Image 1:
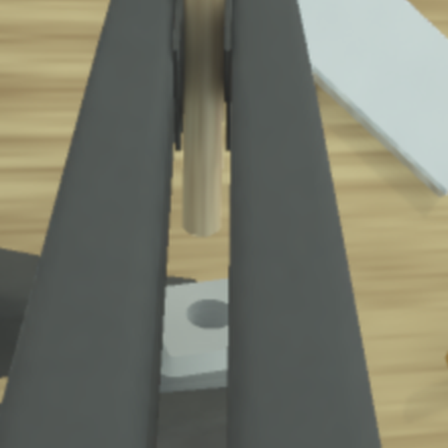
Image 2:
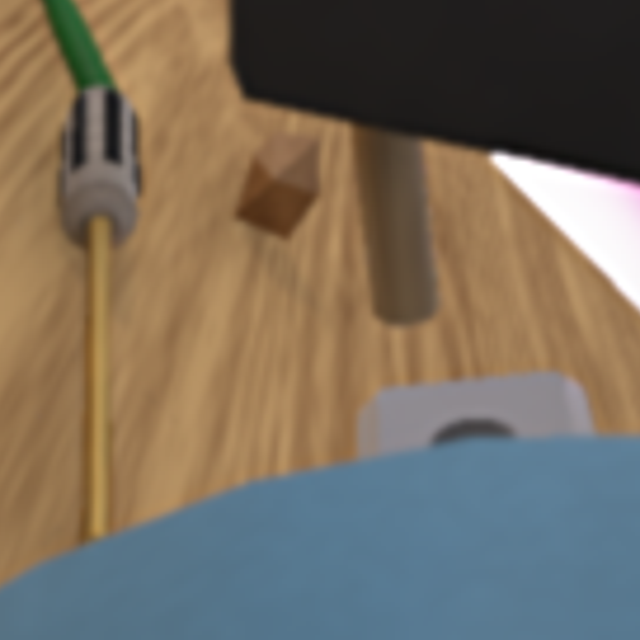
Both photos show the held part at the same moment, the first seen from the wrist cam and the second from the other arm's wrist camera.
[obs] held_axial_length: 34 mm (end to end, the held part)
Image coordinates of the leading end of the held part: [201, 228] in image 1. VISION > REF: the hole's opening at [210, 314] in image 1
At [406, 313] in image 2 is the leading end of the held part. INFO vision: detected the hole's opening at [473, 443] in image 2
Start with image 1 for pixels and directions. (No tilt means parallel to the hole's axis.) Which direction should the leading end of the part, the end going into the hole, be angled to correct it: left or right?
left
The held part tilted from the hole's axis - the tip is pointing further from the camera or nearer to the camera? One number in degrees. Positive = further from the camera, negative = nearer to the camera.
1.0
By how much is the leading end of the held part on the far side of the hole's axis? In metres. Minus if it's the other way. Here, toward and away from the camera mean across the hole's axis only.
0.003
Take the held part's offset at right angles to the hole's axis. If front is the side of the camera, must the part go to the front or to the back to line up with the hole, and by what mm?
To the front, 3 mm.
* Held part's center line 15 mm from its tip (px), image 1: [203, 118]
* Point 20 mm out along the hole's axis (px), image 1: [218, 167]
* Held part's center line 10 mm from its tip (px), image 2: [389, 171]
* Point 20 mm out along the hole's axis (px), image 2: [439, 156]
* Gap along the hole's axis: 0.010 m
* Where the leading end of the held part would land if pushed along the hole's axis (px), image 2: [423, 453]
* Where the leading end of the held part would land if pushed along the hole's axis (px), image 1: [197, 297]
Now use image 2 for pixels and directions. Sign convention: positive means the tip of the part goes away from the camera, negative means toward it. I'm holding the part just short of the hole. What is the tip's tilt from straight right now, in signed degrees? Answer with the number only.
2.0
